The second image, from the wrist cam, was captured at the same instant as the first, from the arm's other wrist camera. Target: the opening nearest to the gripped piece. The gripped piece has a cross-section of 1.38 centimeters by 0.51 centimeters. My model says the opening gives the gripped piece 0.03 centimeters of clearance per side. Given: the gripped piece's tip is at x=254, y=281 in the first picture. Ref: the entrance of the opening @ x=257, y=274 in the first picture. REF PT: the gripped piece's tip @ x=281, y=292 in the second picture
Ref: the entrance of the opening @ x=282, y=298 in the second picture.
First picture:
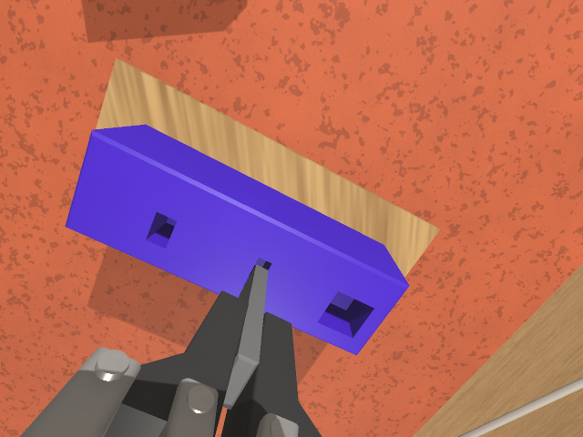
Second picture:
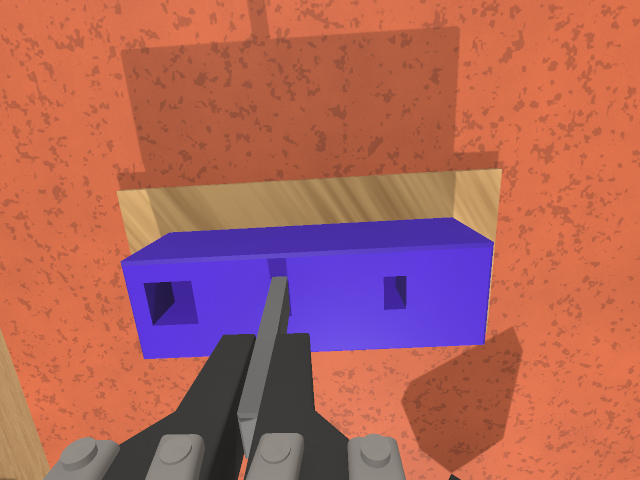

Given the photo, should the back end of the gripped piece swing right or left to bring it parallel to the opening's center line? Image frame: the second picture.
Left
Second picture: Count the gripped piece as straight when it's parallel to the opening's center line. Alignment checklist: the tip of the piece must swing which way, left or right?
right
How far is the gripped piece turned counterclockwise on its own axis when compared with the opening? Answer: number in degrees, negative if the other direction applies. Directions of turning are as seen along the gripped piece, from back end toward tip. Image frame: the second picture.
-2
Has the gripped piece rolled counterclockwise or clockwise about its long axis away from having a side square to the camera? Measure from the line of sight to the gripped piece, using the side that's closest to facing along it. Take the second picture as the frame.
Counterclockwise
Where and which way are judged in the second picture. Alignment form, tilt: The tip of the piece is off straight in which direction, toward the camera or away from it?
The tip is off straight by 7° toward the camera.
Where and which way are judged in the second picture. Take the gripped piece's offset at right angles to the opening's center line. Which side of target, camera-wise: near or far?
Near.
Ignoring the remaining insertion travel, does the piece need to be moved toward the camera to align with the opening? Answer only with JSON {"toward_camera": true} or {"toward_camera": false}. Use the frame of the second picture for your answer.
{"toward_camera": false}
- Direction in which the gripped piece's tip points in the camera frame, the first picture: [-0.04, -0.22, 0.97]
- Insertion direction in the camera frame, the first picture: [0.03, -0.34, 0.94]
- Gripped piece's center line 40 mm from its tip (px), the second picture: x=263, y=384
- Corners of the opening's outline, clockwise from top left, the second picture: x=272, y=280, x=288, y=279, x=291, y=316, x=276, y=316
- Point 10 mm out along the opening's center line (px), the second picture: x=278, y=312
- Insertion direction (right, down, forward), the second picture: [0.01, -0.28, 0.96]
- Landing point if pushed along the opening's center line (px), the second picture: x=281, y=291
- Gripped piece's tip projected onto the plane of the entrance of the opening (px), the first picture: x=254, y=280
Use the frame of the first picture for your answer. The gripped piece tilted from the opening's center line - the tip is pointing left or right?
Left
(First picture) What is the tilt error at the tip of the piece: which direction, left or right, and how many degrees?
Left, 2°
